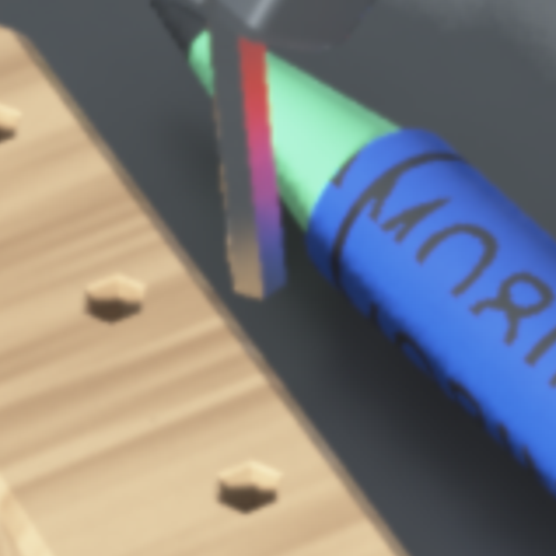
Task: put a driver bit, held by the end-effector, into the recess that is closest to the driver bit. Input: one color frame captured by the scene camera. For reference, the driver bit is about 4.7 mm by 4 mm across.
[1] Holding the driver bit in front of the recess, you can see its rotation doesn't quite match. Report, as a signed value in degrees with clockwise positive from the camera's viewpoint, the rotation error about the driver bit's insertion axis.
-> -13 degrees
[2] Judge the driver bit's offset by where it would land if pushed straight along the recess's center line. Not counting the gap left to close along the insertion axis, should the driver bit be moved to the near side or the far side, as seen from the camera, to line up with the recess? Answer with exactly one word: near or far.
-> near
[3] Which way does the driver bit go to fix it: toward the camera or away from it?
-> Toward the camera, 1 mm.
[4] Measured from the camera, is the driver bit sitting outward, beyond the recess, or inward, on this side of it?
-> Outward
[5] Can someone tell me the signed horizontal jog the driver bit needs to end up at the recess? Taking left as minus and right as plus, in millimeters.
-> -3 mm
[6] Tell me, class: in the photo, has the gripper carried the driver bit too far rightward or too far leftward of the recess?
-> It has carried it too far rightward.
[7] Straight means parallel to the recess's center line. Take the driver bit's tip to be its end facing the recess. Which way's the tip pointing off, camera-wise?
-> Away from the camera.
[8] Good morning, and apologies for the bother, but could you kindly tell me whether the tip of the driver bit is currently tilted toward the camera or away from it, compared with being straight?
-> Away
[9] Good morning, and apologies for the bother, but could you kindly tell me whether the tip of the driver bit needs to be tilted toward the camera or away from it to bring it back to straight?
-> Toward
